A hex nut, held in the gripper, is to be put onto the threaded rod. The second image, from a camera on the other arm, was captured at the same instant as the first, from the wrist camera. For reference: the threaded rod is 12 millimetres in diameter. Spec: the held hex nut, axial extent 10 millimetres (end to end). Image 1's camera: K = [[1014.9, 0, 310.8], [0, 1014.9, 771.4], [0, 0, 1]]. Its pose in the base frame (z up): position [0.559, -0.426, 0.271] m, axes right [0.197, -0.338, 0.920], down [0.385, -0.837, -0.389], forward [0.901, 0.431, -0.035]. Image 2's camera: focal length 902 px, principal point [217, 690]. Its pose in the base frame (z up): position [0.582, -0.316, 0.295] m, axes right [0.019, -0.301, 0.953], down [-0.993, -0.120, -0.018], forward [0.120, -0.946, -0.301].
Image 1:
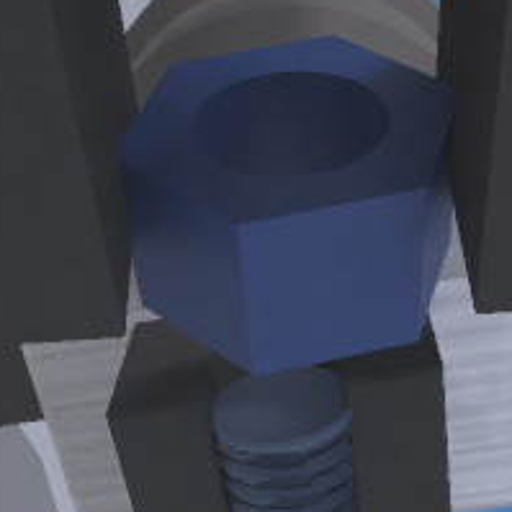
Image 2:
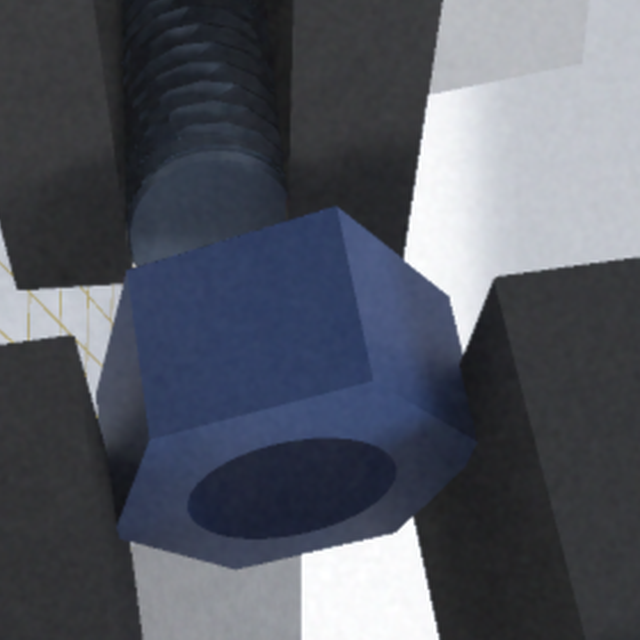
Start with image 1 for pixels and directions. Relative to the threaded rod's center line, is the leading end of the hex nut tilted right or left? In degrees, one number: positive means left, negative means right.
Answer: 3.1
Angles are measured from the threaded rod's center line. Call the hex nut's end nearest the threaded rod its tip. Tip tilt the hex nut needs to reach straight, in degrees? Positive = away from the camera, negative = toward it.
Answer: -8.7°
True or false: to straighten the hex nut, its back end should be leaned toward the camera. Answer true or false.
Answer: false
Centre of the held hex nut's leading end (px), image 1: [298, 277]
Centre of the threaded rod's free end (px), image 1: [281, 402]
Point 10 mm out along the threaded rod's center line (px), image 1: [262, 270]
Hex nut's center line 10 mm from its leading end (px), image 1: [289, 125]
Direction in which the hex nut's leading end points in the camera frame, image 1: [0.04, 0.52, 0.86]
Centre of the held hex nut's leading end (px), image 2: [264, 342]
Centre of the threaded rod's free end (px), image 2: [213, 237]
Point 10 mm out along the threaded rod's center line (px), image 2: [226, 356]
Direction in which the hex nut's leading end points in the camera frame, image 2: [-0.14, -0.96, 0.25]
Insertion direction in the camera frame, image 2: [-0.07, -0.92, 0.39]
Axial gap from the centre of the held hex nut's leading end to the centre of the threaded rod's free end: 9 mm
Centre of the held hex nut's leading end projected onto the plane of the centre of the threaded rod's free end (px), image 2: [250, 233]
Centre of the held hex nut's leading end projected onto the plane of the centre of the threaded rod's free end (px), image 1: [312, 398]
